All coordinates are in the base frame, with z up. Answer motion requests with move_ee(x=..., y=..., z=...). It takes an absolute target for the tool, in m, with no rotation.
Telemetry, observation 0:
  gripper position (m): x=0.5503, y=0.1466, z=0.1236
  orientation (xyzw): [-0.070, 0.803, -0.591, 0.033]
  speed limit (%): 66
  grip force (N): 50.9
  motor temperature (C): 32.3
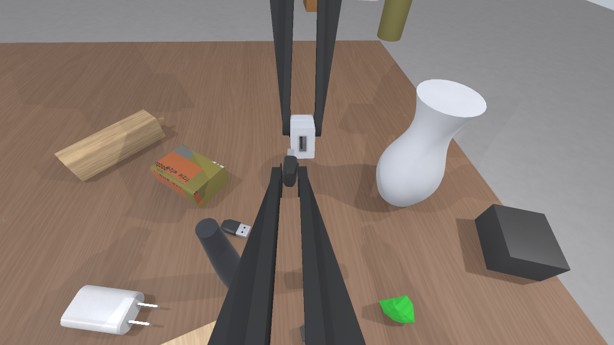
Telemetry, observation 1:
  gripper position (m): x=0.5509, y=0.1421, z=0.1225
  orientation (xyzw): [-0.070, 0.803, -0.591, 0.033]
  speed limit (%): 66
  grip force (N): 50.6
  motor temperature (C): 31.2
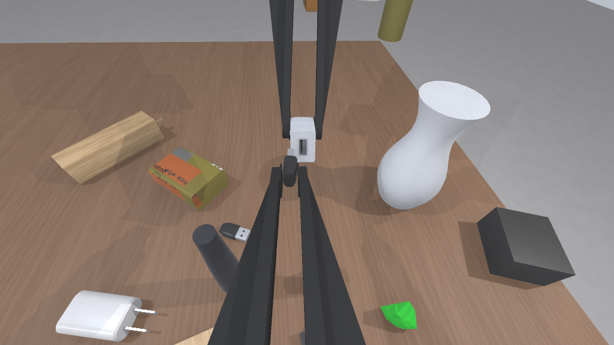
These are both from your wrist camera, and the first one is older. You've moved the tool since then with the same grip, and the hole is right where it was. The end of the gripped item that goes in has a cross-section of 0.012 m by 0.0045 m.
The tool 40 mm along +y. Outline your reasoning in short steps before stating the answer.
Now at x=0.5509, y=0.1421, z=0.1225
Move by x=0.0000, y=0.0400, z=0.0000
x: 0.5509 + 0.0000 = 0.5509
y: 0.1421 + 0.0400 = 0.1821
z: 0.1225 + 0.0000 = 0.1225
So: move_ee(x=0.5509, y=0.1821, z=0.1225)
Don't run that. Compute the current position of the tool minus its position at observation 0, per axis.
x=0.0006, y=-0.0045, z=-0.0011
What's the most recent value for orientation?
[-0.070, 0.803, -0.591, 0.033]
